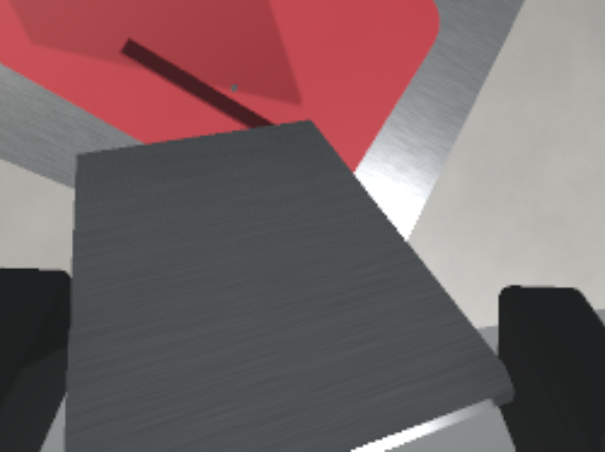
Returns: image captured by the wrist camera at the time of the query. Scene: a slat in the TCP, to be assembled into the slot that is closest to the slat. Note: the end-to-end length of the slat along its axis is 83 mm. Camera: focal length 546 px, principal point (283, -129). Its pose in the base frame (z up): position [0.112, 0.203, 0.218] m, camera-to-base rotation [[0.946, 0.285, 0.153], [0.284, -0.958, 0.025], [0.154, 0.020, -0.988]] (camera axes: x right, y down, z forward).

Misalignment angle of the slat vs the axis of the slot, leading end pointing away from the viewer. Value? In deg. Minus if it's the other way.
-3
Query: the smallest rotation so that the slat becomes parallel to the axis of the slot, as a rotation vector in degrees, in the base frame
[1, -11, 0]
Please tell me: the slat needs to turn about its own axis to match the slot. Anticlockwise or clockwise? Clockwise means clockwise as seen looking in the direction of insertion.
Clockwise
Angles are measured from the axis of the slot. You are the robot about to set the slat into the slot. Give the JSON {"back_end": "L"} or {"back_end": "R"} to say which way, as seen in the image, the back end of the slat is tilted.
{"back_end": "R"}
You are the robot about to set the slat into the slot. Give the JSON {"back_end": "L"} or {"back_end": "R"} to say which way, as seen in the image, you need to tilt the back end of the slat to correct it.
{"back_end": "L"}
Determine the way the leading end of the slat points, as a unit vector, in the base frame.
[-0.19, -0.02, -0.98]
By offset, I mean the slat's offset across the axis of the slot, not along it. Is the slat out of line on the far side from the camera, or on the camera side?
On the far side from the camera, 5.1 mm.
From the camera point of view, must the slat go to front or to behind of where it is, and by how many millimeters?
To front, 5.1 mm
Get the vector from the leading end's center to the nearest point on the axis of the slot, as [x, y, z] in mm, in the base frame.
[4.5, 7.1, 0.0]
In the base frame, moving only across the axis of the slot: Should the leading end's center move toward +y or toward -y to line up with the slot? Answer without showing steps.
+y
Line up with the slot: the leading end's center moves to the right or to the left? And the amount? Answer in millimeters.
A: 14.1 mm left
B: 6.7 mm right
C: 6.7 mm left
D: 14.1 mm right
B
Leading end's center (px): (201, 139)
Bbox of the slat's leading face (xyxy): [78, 119, 308, 161]
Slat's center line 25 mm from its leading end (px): (222, 194)
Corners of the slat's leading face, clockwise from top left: (79, 153), (308, 119), (308, 126), (78, 161)
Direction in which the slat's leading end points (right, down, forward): [-0.33, -0.06, 0.94]
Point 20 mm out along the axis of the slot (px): (227, 138)
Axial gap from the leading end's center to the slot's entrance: 8.7 mm
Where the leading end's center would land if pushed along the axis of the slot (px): (201, 123)
